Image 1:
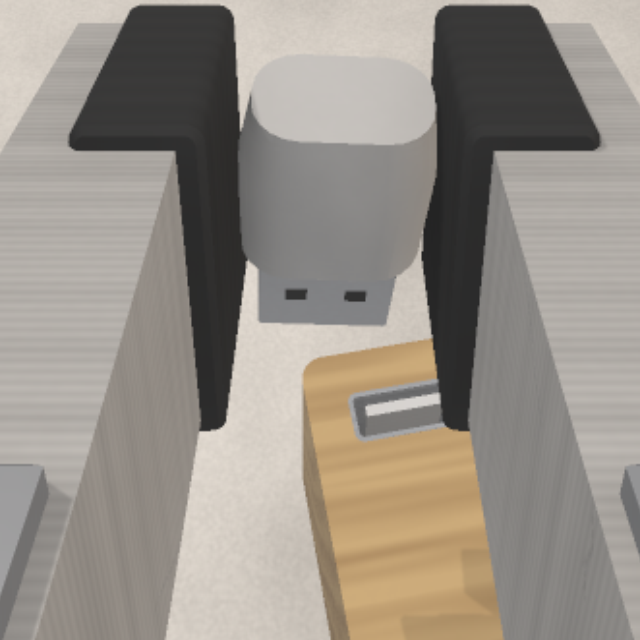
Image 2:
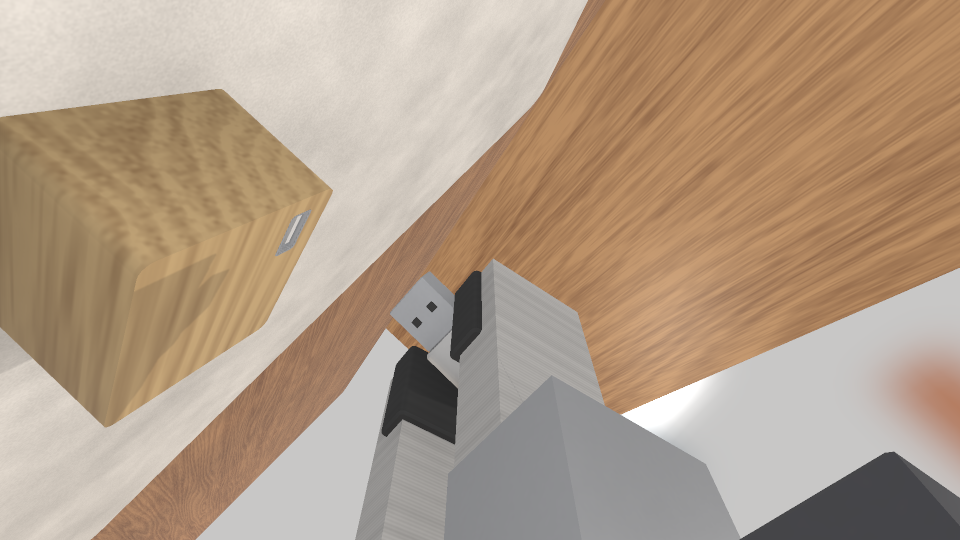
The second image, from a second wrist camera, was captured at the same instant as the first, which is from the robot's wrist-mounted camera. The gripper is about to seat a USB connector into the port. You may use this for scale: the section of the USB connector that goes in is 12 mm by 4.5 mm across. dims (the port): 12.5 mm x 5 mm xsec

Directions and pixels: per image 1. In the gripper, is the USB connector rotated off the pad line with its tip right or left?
left

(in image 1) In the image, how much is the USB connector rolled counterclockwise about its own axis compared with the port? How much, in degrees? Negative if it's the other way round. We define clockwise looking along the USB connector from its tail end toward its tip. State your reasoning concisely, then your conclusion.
Across its tip, its midline runs from [259, 302] to [385, 306]
Matched to the port, that would run from [259, 313] to [383, 295]
So it's rolled about 11° clockwise
Answer: -11

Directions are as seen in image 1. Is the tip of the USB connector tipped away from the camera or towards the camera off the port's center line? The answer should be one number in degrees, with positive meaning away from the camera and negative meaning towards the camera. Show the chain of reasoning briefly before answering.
Tip at [322, 304]
20 mm back along its center line: [335, 179]
If it were straight, that would be at [326, 180]
The difference has a component of 2.5 px away from the camera
At about 10.26 px/mm, that's 2.5 / 10.26 = 0.2 mm
Its tail end leans asin(0.2 / 20) = 1° that way, so its tip points towards the camera
Answer: -1

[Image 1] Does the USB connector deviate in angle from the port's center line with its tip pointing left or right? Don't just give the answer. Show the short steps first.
Tip at [322, 304]
20 mm back along its center line: [335, 179]
If it were straight, that would be at [326, 180]
The difference has a component of 8.6 px right
At about 12.64 px/mm, that's 8.6 / 12.64 = 0.7 mm
Its tail end leans asin(0.7 / 20) = 2° that way, so its tip points left
Answer: left

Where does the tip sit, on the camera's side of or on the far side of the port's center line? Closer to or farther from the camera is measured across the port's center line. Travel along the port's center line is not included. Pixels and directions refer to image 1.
camera's side

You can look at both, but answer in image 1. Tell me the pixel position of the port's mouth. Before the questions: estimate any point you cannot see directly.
[406, 408]

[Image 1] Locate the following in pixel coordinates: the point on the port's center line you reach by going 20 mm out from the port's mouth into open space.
[423, 330]

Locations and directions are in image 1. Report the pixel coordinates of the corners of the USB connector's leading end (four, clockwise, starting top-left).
[260, 282], [384, 285], [386, 327], [258, 324]

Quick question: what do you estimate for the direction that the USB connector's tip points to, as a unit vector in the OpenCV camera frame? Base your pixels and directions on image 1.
[-0.06, 0.63, 0.77]

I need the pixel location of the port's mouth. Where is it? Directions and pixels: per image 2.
[292, 233]

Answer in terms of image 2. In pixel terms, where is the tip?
[409, 292]

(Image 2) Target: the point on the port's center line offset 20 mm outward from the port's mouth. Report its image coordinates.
[357, 292]

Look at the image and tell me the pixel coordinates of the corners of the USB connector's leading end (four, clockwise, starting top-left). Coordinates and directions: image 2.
[421, 276], [429, 270], [397, 306], [388, 313]

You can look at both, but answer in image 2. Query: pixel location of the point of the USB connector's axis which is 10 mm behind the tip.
[442, 325]

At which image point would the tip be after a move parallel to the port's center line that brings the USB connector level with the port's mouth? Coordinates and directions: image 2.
[308, 200]

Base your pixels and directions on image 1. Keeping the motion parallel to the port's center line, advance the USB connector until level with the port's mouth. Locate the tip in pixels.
[318, 425]
